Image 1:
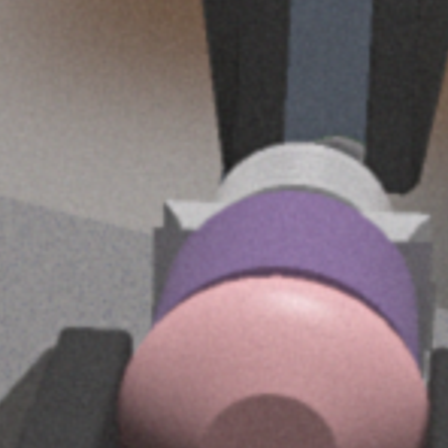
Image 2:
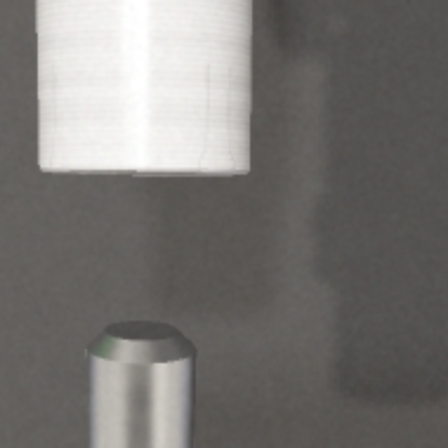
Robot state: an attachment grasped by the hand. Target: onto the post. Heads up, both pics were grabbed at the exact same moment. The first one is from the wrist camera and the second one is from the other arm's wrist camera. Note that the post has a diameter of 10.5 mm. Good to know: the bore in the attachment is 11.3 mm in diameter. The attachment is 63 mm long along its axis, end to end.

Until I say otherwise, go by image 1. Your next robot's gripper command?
Tilt the attachment's tail end 12 degrees up in the image, pivoting on its leading end. Shift the attachment 1.8 mm up in the image. Then slide it straight on.
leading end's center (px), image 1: (301, 235)
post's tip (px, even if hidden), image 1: (309, 210)
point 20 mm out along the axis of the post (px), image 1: (300, 220)
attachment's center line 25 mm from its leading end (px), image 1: (291, 307)
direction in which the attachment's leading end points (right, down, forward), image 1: [-0.02, -0.34, 0.94]
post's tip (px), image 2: (141, 330)
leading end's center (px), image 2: (144, 172)
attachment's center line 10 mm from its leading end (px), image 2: (144, 57)
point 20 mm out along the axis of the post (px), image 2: (143, 110)
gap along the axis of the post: 14.2 mm
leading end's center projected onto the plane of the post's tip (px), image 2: (143, 325)
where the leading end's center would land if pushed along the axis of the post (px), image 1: (307, 227)
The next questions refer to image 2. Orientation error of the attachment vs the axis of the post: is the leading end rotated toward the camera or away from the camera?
toward
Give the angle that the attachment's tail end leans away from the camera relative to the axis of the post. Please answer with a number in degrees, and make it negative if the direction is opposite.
12
